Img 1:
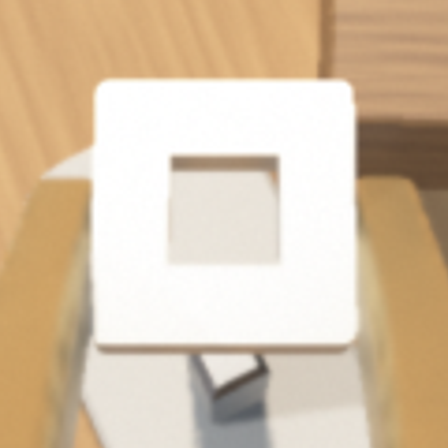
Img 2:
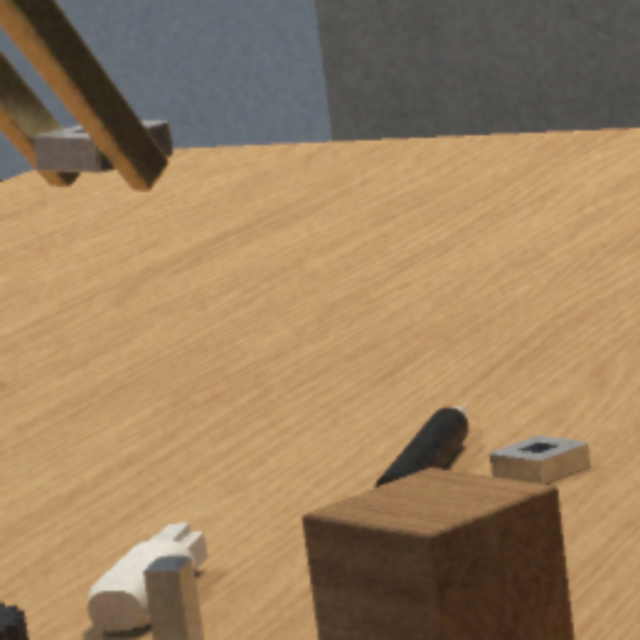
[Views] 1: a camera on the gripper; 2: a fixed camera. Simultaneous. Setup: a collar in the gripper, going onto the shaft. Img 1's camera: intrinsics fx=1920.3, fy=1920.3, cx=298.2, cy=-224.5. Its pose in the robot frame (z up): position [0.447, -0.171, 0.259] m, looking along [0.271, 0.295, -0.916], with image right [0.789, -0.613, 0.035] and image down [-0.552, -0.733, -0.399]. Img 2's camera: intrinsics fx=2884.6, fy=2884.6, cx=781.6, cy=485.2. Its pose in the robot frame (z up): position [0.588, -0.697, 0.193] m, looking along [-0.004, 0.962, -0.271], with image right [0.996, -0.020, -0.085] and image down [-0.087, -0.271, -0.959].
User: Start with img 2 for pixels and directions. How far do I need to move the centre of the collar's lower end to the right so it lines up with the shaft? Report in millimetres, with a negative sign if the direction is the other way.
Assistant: 0.2
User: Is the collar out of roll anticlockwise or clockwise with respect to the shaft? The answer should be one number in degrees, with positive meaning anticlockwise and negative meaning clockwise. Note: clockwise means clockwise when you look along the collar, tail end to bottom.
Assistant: -26
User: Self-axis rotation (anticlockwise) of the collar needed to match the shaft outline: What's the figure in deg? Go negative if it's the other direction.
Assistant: 26
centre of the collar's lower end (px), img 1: (224,226)
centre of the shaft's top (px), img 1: (226,355)
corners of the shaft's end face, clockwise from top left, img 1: (196,344), (237,324), (257,365), (216,387)
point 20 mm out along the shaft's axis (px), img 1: (227,331)
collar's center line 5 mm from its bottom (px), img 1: (224,213)
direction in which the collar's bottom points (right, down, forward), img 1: [-0.04, 0.40, 0.92]
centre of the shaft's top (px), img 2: (166,559)
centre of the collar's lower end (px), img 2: (106,163)
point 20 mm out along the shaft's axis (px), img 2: (152,462)
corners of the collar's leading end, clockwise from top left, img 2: (35,170), (111,152), (176,155), (101,173)
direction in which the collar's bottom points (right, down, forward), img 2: [0.09, 0.96, 0.27]
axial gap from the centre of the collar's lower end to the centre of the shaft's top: 79.1 mm
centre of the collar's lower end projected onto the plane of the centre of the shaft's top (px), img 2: (165,559)
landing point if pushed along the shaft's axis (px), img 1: (224,355)
